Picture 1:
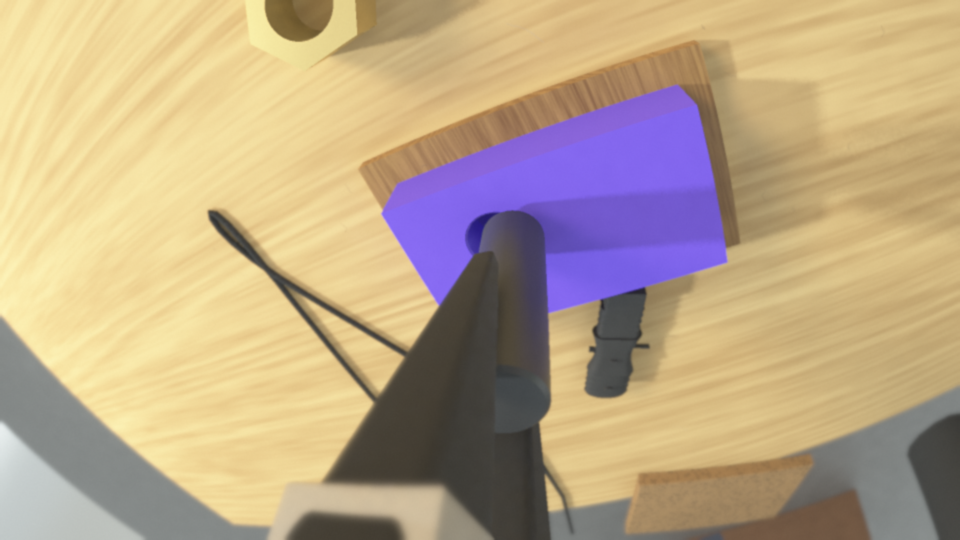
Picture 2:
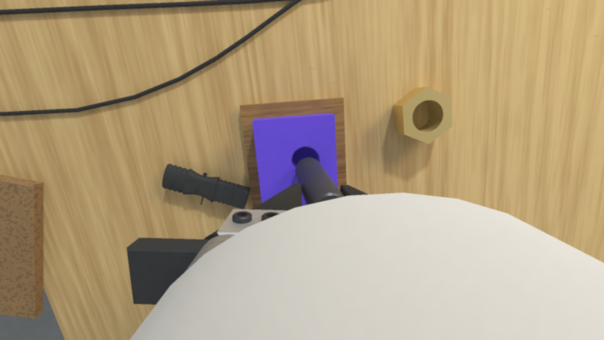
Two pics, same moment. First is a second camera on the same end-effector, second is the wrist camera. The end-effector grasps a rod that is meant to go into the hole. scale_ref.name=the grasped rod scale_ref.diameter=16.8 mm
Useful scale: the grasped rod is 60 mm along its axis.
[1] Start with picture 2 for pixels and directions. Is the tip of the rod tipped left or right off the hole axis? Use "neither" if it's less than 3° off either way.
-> left

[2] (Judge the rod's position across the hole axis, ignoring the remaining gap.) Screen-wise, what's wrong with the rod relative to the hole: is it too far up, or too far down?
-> It's too far down on the screen.

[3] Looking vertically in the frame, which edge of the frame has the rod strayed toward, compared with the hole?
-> The bottom edge

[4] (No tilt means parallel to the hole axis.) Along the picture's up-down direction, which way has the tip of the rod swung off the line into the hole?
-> Upward

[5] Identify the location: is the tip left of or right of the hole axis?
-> right

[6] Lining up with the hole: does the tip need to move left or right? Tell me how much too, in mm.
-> 1.7 mm left

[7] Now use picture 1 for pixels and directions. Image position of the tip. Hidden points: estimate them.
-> (513, 237)

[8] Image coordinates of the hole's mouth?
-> (497, 240)

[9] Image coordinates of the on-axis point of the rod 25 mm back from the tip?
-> (509, 288)

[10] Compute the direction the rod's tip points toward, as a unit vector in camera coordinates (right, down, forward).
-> [0.08, -0.52, 0.85]

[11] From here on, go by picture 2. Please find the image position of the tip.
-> (308, 170)

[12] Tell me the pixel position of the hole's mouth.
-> (305, 160)

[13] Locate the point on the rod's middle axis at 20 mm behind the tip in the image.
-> (313, 180)

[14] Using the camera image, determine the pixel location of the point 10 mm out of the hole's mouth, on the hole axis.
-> (306, 164)

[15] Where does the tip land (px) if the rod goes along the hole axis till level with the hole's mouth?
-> (307, 168)

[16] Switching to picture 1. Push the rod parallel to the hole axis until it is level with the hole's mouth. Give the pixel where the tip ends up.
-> (514, 230)
